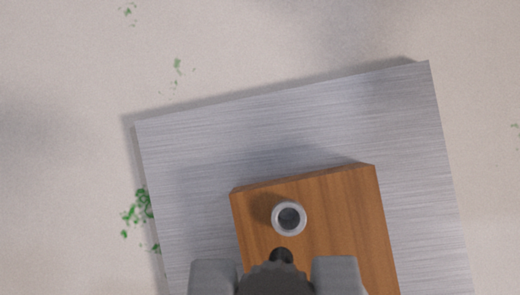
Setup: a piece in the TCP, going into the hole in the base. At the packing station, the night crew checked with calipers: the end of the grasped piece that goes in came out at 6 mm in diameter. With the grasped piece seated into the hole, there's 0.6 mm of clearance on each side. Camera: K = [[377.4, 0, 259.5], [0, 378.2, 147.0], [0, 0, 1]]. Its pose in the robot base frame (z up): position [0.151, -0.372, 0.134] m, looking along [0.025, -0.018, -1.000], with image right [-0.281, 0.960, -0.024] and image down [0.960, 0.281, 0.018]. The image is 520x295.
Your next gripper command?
Swing the piece's tail end 4.2° to the right, pivoting on its tip. Shift the piece 3.3 mm to the right and 3.3 mm toward the top of the picture. Then guide it straight in.
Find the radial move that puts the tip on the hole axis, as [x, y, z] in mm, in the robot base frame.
[-4.1, 2.3, 0.0]
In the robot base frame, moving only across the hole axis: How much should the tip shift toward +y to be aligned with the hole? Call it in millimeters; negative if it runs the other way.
2.3
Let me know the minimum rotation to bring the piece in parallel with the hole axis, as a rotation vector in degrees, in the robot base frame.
[-4, -1, 0]
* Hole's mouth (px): x=289, y=219
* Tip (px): x=281, y=258
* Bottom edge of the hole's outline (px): x=288, y=230
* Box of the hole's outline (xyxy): [277, 207, 300, 230]
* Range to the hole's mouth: 12.1 cm
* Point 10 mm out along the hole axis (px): x=290, y=226
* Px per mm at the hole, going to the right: 3.2
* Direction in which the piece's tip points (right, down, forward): [0.10, -0.02, 1.00]
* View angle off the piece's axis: 17.6°
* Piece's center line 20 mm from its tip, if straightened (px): x=284, y=292
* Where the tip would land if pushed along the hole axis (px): x=278, y=229
